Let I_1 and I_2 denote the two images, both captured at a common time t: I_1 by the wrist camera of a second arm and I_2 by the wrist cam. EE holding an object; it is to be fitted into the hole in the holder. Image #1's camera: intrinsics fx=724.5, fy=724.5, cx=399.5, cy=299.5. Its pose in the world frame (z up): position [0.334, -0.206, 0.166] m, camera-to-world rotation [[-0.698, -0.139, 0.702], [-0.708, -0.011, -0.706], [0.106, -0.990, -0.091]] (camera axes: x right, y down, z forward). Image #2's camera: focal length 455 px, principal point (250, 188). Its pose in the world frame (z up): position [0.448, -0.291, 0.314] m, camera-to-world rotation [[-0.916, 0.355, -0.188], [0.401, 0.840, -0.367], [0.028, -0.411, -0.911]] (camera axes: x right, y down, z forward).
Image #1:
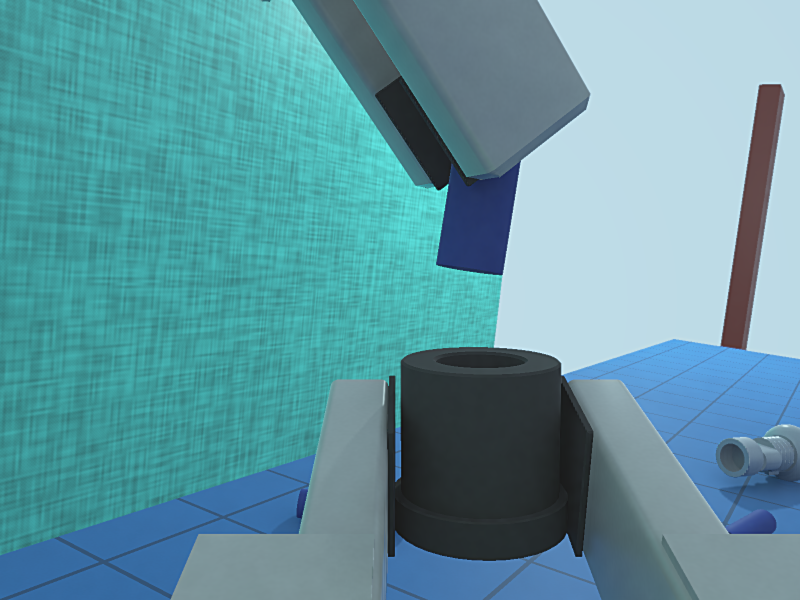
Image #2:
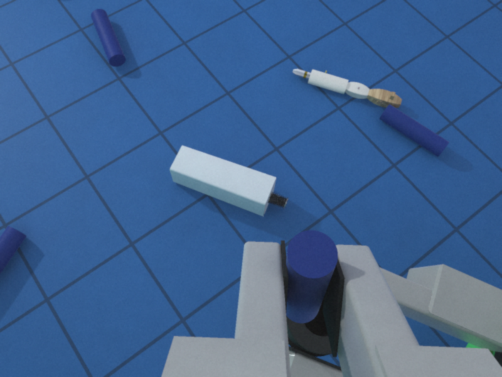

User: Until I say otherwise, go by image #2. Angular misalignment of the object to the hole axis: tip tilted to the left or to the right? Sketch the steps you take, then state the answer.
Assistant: Tip at (300, 304)
30 mm back along its center line: (307, 276)
If it were straight, that would be at (311, 296)
The difference has a component of 3.2 px to the left
At about 3.69 px/mm, that's 3.2 / 3.69 = 0.9 mm
Its tail end leans asin(0.9 / 30) = 2° that way, so its tip points to the right
So: right
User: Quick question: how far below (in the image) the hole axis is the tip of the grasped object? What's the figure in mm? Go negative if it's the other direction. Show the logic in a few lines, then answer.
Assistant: Tip at (300, 304), hole at (323, 314)
Gap along the axis ≈ 14.7 mm
Pushed straight in, it lands at (296, 307)
Its miss has a component of 7.1 px toward the top of the picture
Scale that way ≈ 2.87 px/mm
Offset = 7.1 / 2.87 = 2.5 mm
So: -2.5
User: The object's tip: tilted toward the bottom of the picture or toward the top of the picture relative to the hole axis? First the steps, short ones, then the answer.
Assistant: Tip at (300, 304)
30 mm back along its center line: (307, 276)
If it were straight, that would be at (311, 296)
The difference has a component of 20.4 px toward the top of the picture
At about 3.75 px/mm, that's 20.4 / 3.75 = 5.4 mm
Its tail end leans asin(5.4 / 30) = 10° that way, so its tip points toward the bottom of the picture
So: down
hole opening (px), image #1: (480, 359)
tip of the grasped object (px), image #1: (469, 269)
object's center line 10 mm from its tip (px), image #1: (477, 215)
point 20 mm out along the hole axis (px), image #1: (481, 241)
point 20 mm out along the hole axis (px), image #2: (332, 311)
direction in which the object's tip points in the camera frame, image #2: [0.04, 0.48, 0.88]
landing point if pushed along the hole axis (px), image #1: (468, 350)
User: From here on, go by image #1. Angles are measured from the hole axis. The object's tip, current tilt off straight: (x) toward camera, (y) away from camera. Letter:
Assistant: x
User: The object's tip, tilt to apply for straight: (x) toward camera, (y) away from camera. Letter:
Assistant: y
